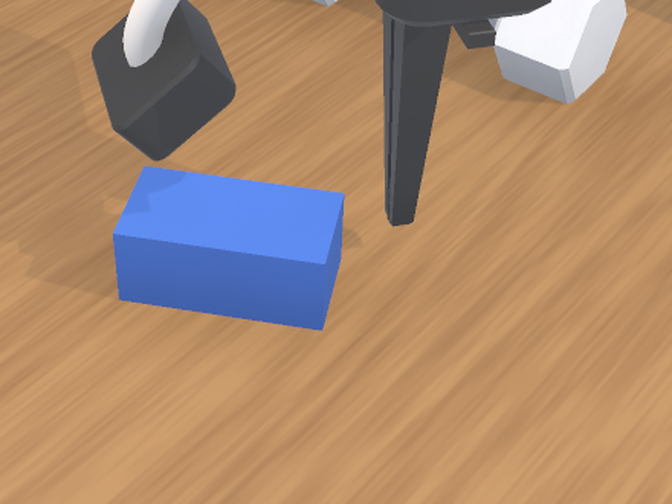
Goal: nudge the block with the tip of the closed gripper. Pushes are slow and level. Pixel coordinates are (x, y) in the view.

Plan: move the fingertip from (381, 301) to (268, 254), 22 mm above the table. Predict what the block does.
It slides along with almost no turn.
